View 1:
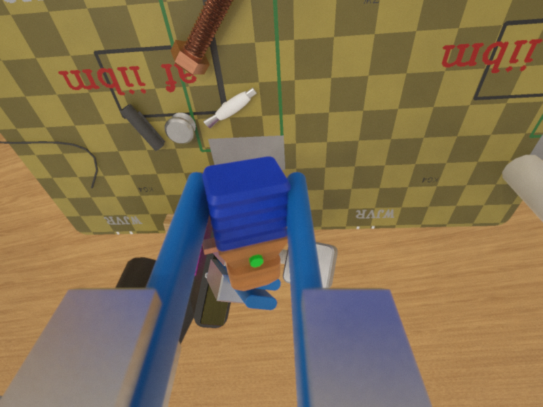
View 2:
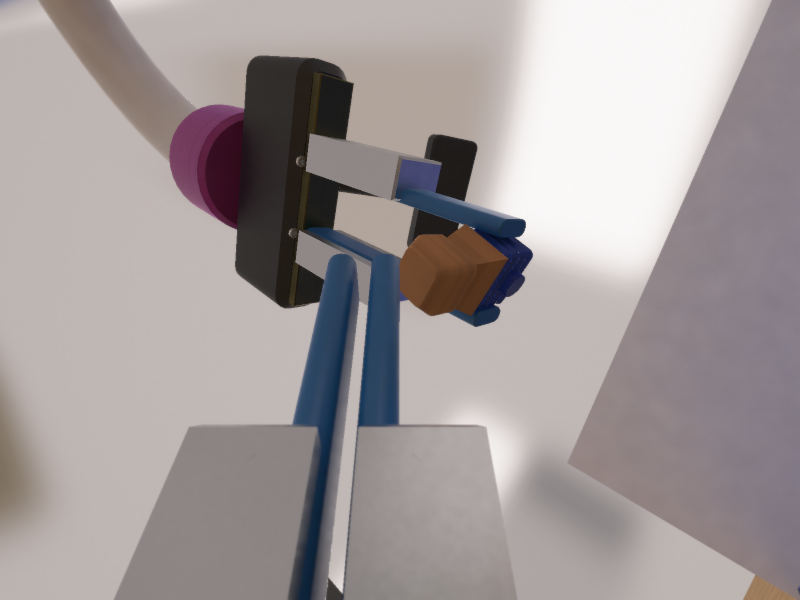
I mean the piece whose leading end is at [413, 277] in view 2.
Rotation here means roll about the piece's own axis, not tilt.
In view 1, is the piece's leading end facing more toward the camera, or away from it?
away
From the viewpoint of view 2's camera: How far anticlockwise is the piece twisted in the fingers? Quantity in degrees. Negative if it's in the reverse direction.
-18
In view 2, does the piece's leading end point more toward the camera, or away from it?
toward
